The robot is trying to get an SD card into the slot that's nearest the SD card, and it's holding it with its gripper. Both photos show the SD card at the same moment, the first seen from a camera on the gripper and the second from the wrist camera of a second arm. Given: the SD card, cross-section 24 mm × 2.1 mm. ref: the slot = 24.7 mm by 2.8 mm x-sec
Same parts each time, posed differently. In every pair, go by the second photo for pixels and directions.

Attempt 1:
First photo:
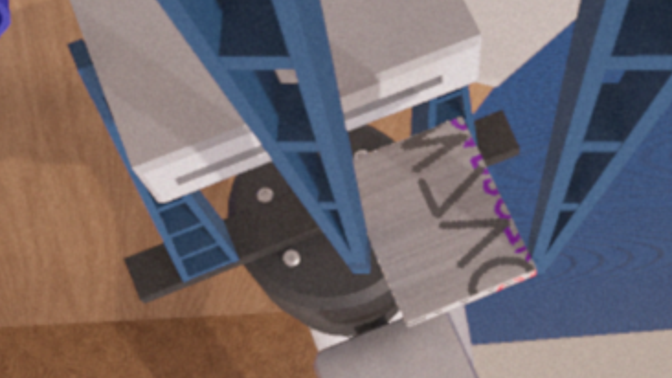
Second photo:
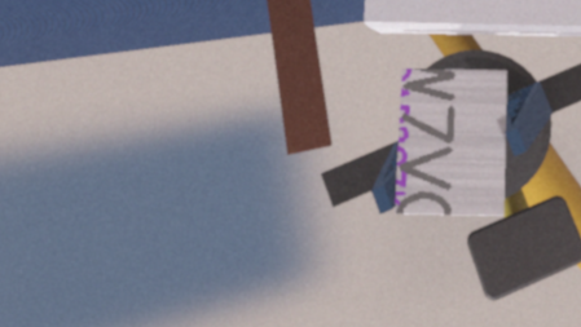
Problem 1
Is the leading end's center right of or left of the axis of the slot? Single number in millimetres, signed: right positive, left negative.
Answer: 0
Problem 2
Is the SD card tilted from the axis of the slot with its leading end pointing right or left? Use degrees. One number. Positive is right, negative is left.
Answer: 0
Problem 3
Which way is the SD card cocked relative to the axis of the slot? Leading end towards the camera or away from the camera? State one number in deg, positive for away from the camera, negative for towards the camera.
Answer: 0
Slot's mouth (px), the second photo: [456, 31]

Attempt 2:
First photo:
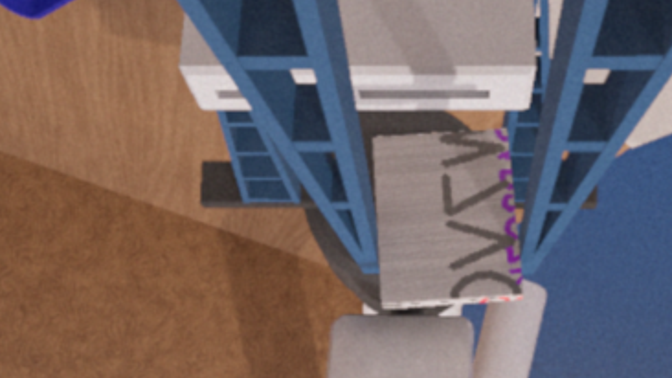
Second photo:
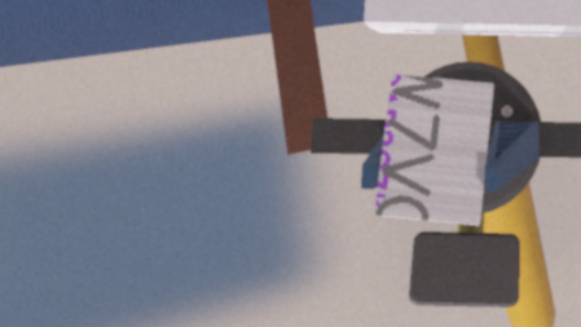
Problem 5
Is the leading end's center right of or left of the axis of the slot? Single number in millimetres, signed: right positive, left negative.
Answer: -3
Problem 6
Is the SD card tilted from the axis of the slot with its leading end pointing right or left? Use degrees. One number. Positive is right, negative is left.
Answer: 4
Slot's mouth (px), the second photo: [456, 31]
